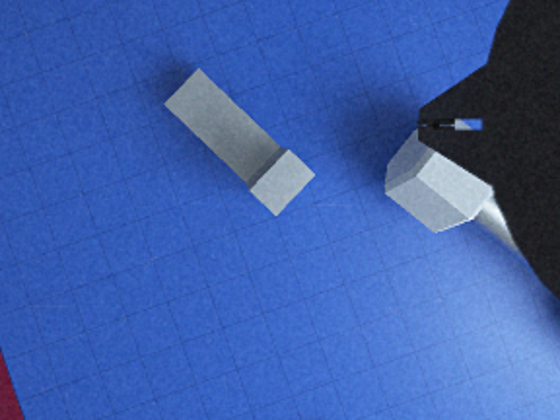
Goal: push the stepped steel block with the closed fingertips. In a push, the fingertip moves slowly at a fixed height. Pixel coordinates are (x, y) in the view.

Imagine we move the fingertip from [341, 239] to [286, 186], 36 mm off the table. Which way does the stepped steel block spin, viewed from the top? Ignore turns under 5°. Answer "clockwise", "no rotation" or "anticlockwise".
no rotation
